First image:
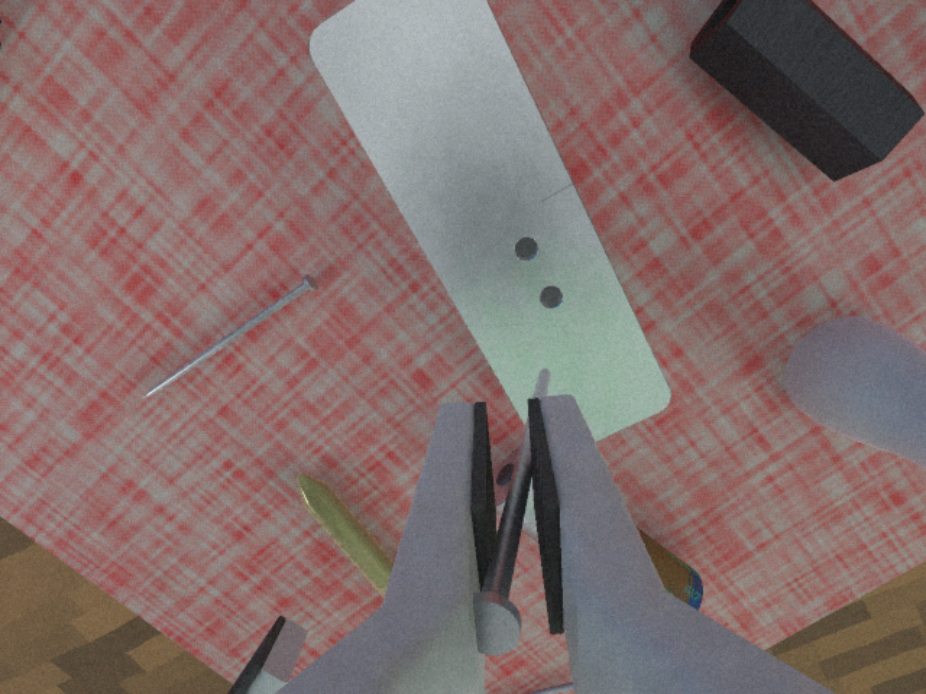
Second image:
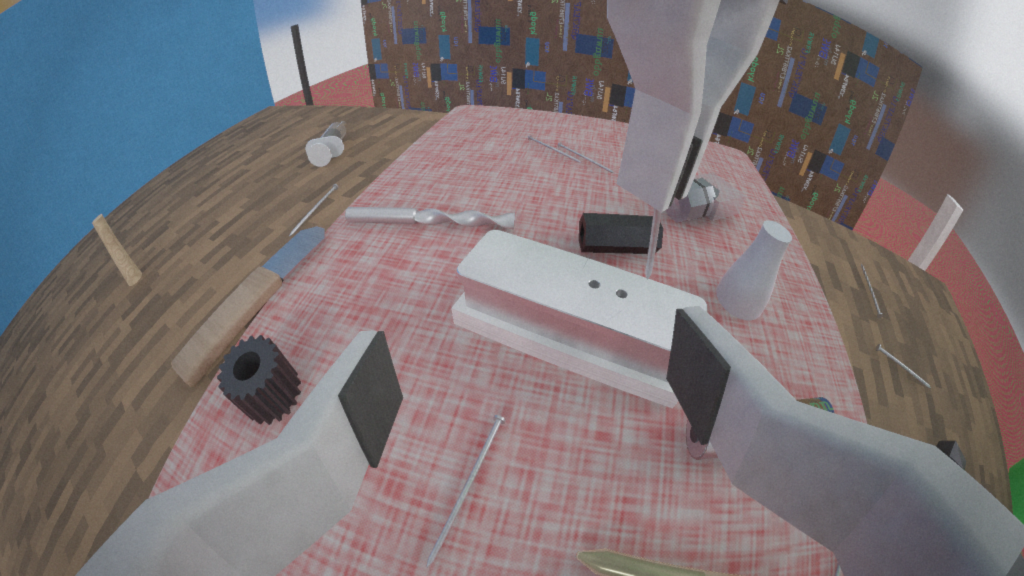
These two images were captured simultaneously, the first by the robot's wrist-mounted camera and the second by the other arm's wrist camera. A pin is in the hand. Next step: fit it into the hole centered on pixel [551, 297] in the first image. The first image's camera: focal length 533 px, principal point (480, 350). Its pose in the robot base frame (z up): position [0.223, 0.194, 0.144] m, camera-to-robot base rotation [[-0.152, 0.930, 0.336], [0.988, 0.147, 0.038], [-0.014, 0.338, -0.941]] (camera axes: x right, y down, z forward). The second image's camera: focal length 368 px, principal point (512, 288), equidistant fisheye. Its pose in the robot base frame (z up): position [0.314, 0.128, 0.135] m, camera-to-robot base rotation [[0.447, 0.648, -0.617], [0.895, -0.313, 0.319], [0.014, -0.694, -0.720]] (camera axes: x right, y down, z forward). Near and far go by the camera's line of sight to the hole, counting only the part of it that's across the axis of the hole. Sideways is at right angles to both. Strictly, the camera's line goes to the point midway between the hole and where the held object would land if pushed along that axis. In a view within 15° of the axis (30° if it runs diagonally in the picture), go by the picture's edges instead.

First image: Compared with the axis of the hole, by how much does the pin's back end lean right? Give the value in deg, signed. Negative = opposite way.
-8
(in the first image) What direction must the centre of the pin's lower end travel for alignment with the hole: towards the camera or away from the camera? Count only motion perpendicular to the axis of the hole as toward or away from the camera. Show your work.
The first image: leading end at (546, 368), hole at (551, 297)
The second image: leading end at (647, 279), hole at (621, 293)
Let g be the gap along the axis, d the offset away from the first image's camera, and s the offset to the right in the first image
s ≈ -5.7 mm
In the first image it looks 11.8 mm out along the axis: 0.27 g + 0.96 d + 0.09 s = 11.8
In the second image it looks 7.5 mm out along the axis: 0.72 g - 0.11 d + 0.69 s = 7.5
Solving: g = 17.1 mm, d = 8.0 mm
So: Towards
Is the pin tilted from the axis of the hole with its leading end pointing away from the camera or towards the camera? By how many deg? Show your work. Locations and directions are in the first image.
Leading end at (546, 368)
50 mm back along its center line: (510, 525)
If it were straight, that would be at (597, 553)
The difference has a component of 46.8 px towards the camera
At about 8.33 px/mm, that's 46.8 / 8.33 = 5.6 mm
Its back end leans asin(5.6 / 50) = 6° that way, so its leading end points away from the camera
So: 6 deg away
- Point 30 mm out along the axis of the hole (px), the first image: (572, 342)
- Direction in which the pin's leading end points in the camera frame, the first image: [0.19, -0.28, 0.94]
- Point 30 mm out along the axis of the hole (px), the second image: (640, 233)
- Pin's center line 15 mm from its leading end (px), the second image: (652, 248)
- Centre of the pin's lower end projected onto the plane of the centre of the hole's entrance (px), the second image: (635, 311)
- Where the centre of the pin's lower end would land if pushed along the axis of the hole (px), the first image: (538, 340)
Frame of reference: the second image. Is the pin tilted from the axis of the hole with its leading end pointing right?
Yes
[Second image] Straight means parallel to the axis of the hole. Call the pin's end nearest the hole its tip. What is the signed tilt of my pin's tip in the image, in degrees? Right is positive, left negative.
7°
